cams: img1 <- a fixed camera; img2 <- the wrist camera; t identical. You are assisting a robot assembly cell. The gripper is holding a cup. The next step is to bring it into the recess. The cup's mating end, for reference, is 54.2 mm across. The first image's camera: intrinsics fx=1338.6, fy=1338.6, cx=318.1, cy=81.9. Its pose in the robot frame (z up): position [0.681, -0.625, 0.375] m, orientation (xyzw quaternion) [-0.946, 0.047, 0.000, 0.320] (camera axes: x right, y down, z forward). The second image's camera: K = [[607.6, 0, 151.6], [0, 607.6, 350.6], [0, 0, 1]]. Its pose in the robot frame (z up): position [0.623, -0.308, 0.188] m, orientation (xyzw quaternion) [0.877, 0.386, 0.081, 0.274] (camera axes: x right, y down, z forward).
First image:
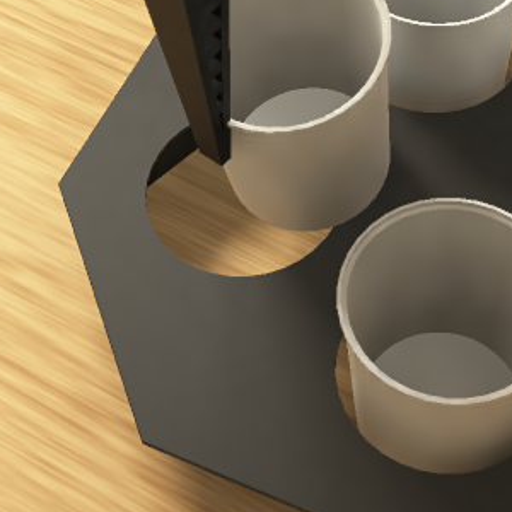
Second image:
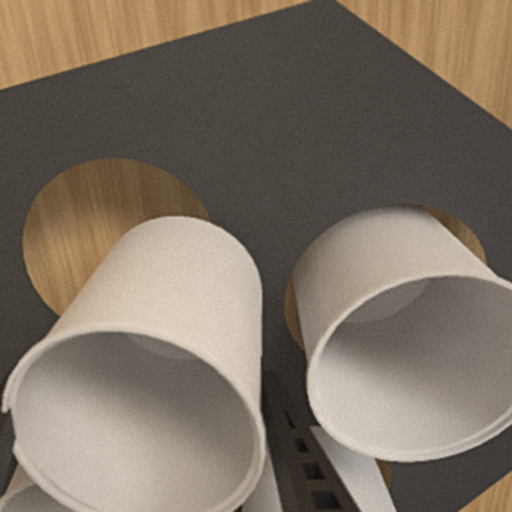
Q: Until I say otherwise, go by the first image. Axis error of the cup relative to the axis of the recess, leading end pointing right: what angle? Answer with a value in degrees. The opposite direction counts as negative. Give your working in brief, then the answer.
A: Leading end at (308, 156)
50 mm back along its center line: (290, 79)
If it were straight, that would be at (302, 64)
The difference has a component of 13.3 px left
At about 3.32 px/mm, that's 13.3 / 3.32 = 4.0 mm
Its tail end leans asin(4.0 / 50) = 5° that way, so its leading end points right
Final answer: 5
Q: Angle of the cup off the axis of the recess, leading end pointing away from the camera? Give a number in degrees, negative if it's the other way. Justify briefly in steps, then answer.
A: If it were straight, the cup would be seen about 34° from end-on
It's seen about 29° from end-on
Its tail end leans 34 - 29 = 5° toward the camera, so its leading end points away from the camera
Final answer: 5
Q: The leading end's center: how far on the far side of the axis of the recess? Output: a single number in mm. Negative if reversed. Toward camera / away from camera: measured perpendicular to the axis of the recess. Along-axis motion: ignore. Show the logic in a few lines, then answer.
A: The first image: leading end at (308, 156), recess at (245, 188)
The second image: leading end at (180, 293), recess at (119, 258)
Let g be the gap along the axis, d the offset away from the first image's camera, and s the offset to the right in the first image
s ≈ 22.0 mm
In the first image it looks 7.3 mm out along the axis: 0.55 g + 0.84 d - 0.04 s = 7.3
In the second image it looks 5.6 mm out along the axis: 0.43 g - 0.79 d + 0.45 s = 5.6
Solving: g = 3.6 mm, d = 7.4 mm
Final answer: 7.4
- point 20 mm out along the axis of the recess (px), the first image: (240, 154)
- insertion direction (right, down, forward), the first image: [0.03, 0.61, 0.80]
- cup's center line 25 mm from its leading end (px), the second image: (166, 332)
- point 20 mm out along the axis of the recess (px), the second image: (111, 285)
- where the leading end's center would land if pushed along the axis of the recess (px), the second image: (180, 288)
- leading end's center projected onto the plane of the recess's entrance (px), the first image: (309, 163)
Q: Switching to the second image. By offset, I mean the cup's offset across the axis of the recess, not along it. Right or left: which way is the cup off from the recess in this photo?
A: It's off to the right.
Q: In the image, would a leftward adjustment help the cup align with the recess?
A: Yes
